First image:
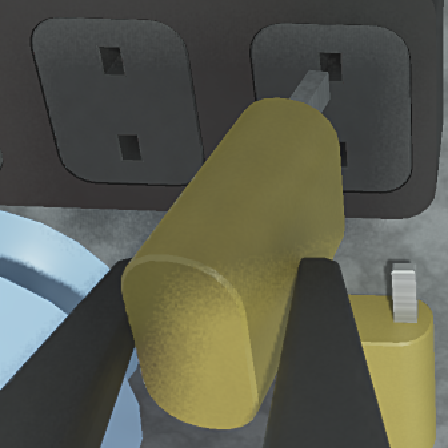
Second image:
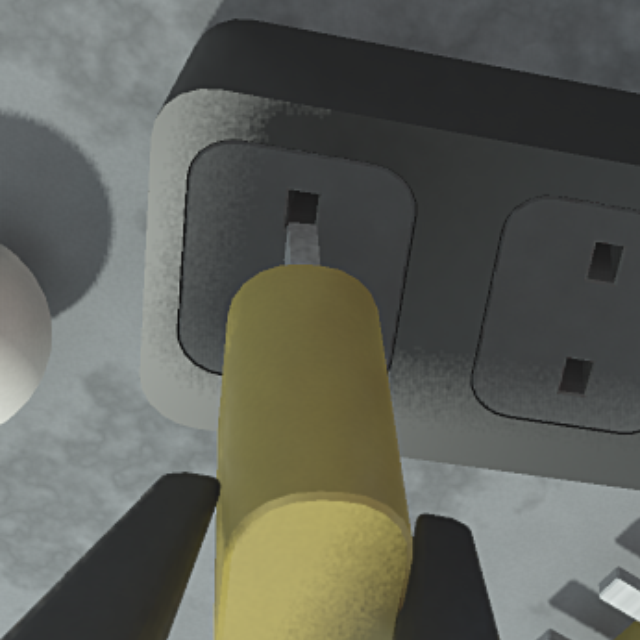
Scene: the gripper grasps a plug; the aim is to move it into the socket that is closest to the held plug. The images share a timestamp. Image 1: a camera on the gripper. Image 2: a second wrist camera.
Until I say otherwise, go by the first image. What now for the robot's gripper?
Swing the plug's rear end 9° right and 3° towards the camera, pivoting on its tip. Move the plug 1.0 mm right. Then push it straight in.

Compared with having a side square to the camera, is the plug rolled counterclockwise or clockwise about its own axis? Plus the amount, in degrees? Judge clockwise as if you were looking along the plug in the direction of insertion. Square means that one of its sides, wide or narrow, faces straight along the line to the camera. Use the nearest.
Counterclockwise, 29°
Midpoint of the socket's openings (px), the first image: (333, 112)
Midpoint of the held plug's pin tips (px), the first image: (324, 129)
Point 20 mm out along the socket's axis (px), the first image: (318, 163)
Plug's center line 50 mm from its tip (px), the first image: (231, 282)
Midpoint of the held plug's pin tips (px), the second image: (292, 304)
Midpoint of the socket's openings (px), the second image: (294, 274)
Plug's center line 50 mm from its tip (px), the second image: (305, 525)
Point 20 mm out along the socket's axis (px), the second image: (275, 345)
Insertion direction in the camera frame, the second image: [-0.06, -0.55, 0.83]
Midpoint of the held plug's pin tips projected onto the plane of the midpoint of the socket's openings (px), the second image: (299, 278)
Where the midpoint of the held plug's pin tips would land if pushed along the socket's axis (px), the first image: (329, 110)
